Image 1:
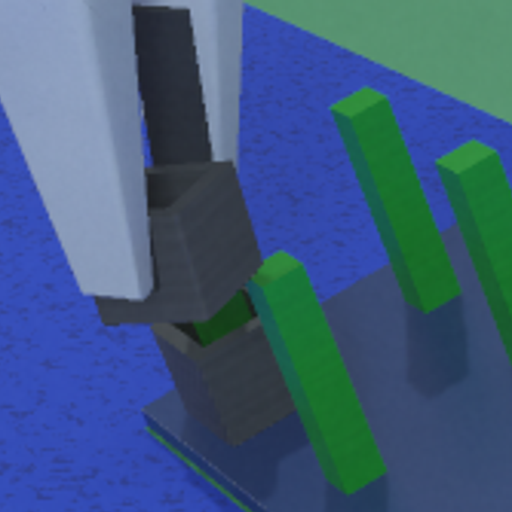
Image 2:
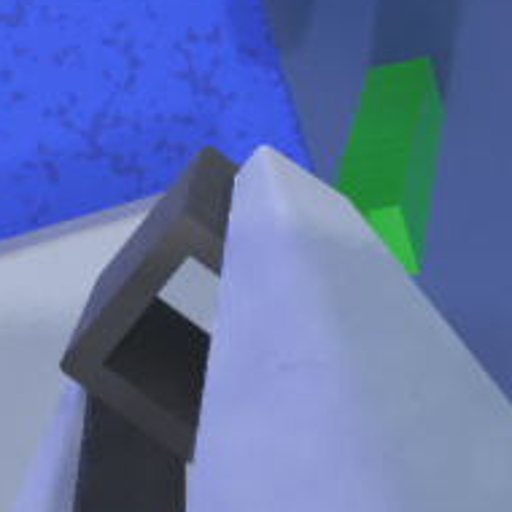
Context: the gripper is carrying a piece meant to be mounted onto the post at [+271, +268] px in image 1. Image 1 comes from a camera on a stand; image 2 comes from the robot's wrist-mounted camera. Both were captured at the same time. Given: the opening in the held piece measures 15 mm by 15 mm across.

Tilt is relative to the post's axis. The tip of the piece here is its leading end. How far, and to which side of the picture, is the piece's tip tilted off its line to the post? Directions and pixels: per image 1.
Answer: 5° to the left
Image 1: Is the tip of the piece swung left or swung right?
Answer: It's swung left.
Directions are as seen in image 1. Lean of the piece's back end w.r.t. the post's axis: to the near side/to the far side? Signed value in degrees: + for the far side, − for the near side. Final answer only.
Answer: 5
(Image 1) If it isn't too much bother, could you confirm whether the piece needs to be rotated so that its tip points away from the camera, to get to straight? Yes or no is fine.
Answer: Yes
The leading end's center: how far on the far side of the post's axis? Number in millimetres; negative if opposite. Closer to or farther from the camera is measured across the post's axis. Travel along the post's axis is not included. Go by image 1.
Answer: -3
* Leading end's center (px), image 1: (183, 295)
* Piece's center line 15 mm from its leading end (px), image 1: (159, 216)
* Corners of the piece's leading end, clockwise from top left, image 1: (100, 327), (160, 269), (266, 263), (209, 322)
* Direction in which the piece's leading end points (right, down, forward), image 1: [0.27, 0.92, 0.29]
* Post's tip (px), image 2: (371, 246)
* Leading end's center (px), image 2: (227, 270)
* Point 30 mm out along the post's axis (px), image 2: (336, 403)
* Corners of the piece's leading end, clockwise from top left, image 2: (206, 140), (365, 257), (247, 394), (93, 282)
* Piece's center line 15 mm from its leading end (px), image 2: (211, 332)
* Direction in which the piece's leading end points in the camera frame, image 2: [0.13, -0.27, 0.96]
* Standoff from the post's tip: 3 mm
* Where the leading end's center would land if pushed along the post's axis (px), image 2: (232, 256)
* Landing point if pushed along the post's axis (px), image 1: (190, 310)
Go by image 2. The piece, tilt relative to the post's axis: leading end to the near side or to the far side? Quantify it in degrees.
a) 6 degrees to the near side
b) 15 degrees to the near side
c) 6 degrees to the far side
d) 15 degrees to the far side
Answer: c
